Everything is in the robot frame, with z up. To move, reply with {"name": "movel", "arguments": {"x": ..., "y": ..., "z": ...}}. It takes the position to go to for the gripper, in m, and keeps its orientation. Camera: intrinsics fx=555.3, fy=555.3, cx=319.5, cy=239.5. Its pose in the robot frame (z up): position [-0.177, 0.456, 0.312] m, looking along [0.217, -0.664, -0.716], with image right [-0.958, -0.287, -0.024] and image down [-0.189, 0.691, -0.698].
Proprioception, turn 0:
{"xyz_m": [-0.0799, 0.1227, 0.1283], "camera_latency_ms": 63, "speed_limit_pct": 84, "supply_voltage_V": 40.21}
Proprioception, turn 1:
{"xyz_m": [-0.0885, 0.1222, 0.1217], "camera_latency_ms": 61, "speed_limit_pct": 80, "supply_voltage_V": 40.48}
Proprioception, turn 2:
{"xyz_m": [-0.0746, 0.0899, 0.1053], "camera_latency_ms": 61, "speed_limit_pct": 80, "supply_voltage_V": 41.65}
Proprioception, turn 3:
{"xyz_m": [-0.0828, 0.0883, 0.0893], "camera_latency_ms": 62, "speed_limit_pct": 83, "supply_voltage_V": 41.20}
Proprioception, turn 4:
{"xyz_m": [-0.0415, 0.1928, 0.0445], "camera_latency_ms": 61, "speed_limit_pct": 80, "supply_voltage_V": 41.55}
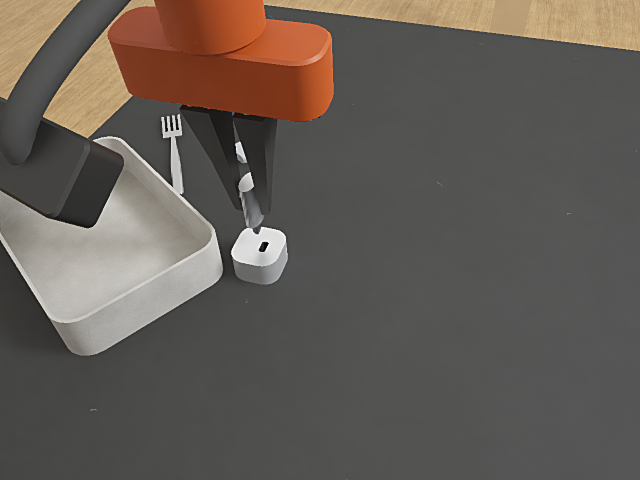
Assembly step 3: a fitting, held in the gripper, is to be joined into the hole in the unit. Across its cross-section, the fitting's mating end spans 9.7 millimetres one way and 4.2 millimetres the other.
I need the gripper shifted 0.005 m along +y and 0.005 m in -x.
{"name": "movel", "arguments": {"x": -0.0465, "y": 0.1978, "z": 0.0445}}

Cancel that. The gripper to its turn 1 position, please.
{"name": "movel", "arguments": {"x": -0.0885, "y": 0.1222, "z": 0.1217}}

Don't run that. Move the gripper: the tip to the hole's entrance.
{"name": "movel", "arguments": {"x": -0.0463, "y": 0.1969, "z": 0.0341}}
